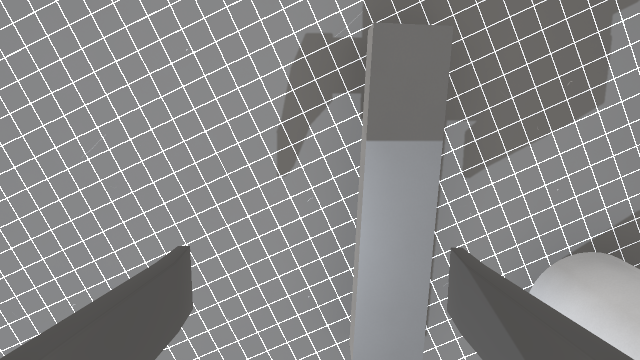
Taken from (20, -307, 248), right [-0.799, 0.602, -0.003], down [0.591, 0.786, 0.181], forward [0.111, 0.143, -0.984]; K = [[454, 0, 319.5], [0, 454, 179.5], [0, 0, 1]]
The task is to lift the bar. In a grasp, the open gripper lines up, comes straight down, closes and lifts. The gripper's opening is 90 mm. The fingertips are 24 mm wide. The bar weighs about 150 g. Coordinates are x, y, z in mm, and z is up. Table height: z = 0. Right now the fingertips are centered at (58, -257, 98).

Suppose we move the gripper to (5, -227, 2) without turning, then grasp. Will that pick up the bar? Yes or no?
Yes

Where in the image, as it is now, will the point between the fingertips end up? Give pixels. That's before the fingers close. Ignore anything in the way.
(429, 198)

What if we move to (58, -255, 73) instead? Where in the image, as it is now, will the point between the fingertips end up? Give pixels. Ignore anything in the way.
(322, 258)

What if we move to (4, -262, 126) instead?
(466, 194)
